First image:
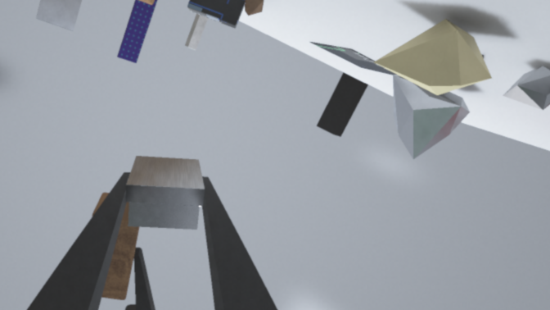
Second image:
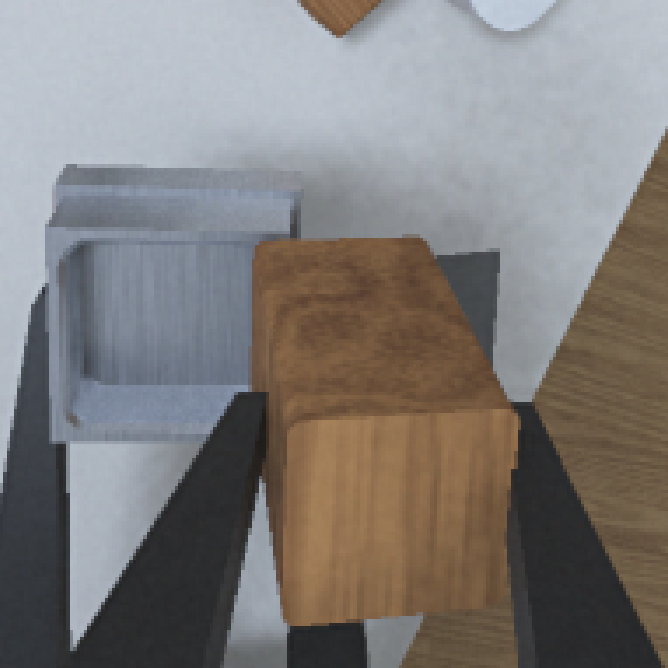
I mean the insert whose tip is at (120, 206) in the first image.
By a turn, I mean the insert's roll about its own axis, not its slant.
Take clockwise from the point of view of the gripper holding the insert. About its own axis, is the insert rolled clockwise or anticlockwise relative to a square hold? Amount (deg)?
0°
